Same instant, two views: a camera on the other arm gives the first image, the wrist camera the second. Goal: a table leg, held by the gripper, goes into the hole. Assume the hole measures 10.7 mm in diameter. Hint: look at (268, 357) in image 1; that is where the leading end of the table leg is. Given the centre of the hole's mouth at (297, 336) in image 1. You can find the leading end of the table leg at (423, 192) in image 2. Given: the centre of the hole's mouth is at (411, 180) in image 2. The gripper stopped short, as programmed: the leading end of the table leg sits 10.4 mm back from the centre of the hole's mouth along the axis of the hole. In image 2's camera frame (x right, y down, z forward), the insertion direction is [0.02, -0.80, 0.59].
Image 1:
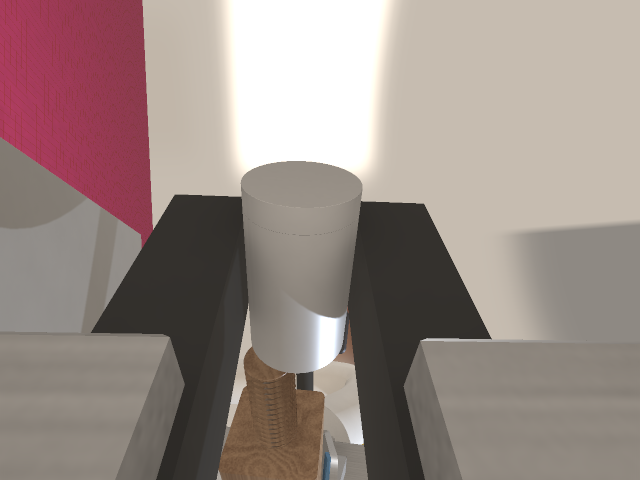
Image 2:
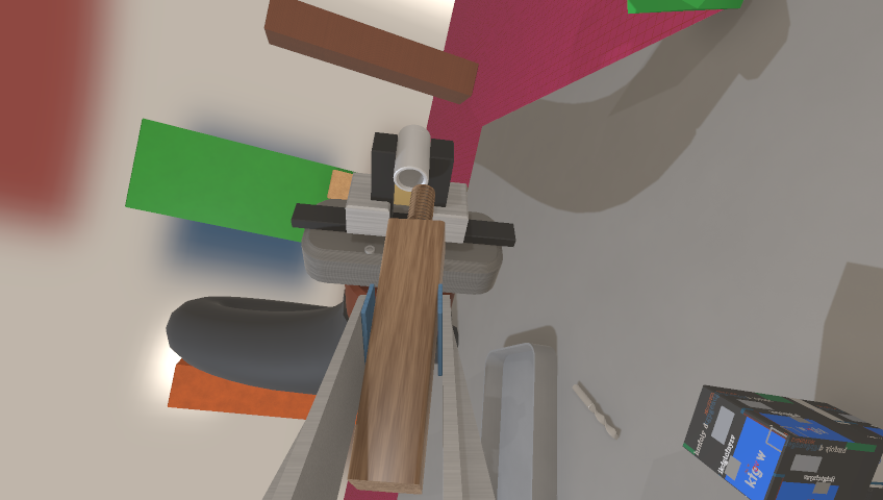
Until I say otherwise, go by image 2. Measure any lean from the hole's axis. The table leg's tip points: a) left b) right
b
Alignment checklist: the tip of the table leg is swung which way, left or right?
right
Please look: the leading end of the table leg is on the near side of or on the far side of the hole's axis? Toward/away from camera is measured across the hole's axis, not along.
Near side
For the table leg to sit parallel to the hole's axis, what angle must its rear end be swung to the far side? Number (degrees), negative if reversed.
-1
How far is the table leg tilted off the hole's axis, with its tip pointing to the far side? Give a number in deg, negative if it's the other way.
-1
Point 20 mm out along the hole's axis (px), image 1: (295, 408)
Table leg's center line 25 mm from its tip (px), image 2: (417, 241)
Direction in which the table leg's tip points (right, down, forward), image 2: [0.07, -0.81, 0.59]
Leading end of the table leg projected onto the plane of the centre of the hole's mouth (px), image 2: (424, 174)
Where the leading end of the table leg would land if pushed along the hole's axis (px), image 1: (267, 317)
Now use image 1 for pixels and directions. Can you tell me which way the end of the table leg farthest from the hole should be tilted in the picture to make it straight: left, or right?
Left
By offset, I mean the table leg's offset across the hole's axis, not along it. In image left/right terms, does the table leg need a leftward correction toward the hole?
No
